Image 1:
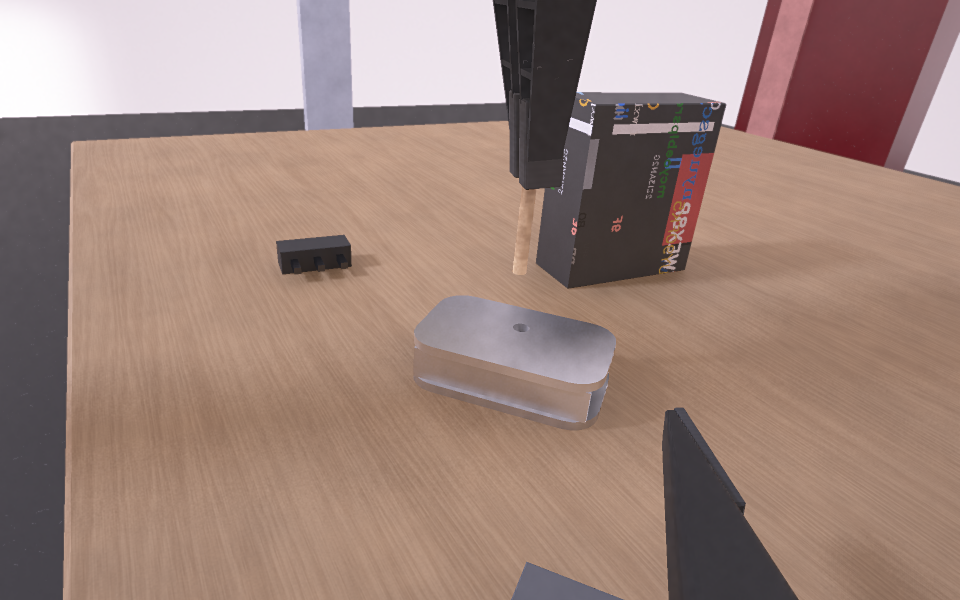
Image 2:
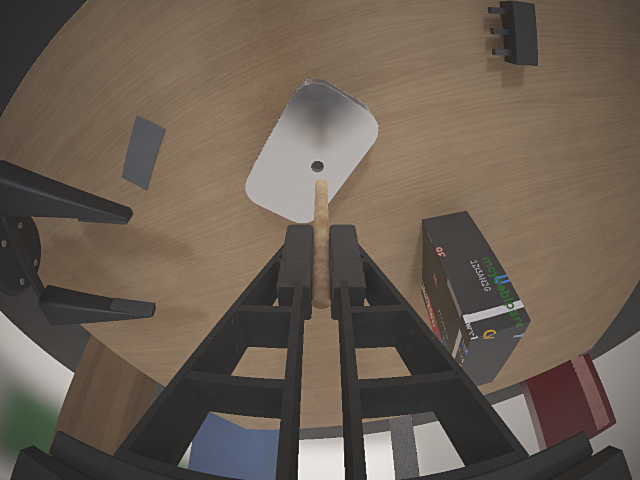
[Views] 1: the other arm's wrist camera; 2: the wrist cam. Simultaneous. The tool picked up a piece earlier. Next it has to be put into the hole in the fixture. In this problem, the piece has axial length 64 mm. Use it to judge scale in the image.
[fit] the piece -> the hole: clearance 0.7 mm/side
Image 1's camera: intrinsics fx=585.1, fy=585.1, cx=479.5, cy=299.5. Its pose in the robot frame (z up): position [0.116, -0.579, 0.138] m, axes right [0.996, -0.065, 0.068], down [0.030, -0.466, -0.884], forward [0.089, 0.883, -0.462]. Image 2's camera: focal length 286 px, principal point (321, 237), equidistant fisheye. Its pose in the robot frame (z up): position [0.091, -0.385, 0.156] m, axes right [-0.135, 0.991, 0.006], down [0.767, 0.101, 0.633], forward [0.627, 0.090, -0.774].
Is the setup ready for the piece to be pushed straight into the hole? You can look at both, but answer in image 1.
Not yet. Shift the piece 0.0031 m right and 0.0008 m toward the camera. Then guide it straight in.
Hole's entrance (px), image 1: (521, 327)
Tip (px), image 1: (519, 272)
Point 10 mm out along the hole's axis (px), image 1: (523, 305)
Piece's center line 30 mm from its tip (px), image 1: (528, 197)
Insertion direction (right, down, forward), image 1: [-0.07, 0.88, 0.46]
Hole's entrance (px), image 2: (317, 166)
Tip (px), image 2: (321, 184)
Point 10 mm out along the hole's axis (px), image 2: (317, 175)
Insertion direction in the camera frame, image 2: [-0.01, -0.63, 0.77]
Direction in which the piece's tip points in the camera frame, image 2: [0.00, -0.64, 0.77]
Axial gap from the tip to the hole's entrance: 0.0239 m
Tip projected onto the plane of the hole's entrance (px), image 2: (320, 161)
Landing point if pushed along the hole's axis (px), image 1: (513, 325)
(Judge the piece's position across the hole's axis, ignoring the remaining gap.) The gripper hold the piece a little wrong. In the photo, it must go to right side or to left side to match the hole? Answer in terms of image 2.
Left side
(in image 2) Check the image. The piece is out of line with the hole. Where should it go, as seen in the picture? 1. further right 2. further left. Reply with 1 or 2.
2
